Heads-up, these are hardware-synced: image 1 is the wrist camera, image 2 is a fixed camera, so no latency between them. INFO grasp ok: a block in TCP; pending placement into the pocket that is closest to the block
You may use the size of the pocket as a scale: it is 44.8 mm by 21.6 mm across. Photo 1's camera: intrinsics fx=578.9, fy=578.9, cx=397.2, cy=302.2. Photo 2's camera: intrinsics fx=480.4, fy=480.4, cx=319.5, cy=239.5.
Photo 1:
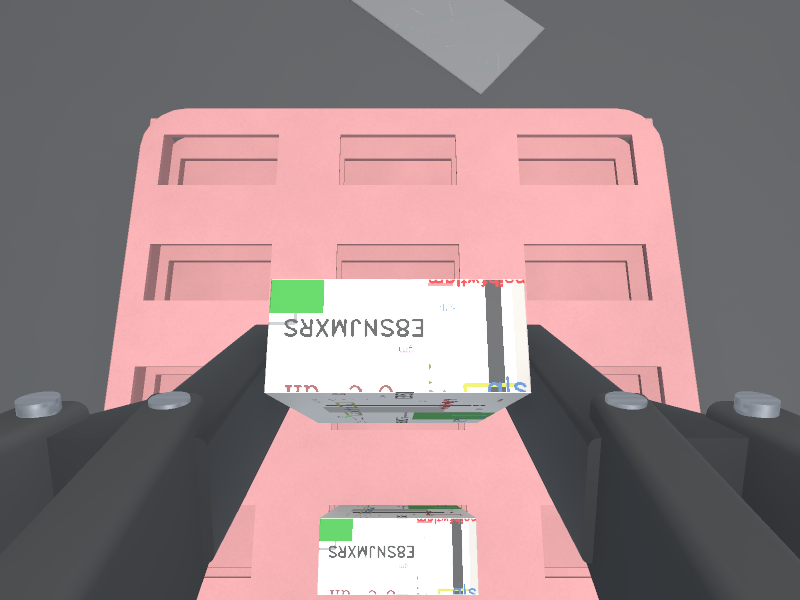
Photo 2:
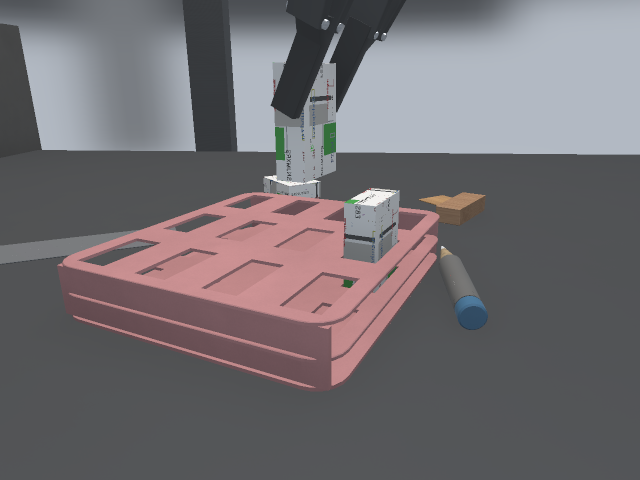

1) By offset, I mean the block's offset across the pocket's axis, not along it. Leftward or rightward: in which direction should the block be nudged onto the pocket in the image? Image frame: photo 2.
Leftward
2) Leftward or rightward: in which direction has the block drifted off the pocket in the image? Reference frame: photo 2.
Rightward
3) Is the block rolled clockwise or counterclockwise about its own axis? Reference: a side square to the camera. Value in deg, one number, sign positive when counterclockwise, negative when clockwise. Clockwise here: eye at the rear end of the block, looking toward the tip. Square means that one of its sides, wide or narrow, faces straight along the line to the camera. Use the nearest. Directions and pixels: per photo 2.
-28
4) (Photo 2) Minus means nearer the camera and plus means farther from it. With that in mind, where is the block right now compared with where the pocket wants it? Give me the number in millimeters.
-1.1 mm
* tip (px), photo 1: (397, 387)
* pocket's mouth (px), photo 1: (397, 397)
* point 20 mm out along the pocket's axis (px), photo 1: (398, 390)
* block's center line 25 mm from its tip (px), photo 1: (397, 373)
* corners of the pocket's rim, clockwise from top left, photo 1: (333, 366), (462, 366), (464, 430), (331, 430)
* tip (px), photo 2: (307, 175)
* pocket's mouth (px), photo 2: (306, 238)
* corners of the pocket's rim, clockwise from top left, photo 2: (273, 246), (307, 227), (335, 231), (304, 251)
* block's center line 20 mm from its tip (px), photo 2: (307, 142)
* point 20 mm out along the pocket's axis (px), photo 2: (305, 208)
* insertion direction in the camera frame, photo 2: [0.01, 0.95, 0.32]
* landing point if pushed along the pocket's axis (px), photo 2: (308, 239)
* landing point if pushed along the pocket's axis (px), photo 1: (397, 403)
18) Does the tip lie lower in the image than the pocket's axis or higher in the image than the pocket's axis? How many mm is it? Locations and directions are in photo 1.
2.1 mm lower
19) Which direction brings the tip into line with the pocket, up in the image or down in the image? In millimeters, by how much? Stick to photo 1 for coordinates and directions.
2.1 mm up
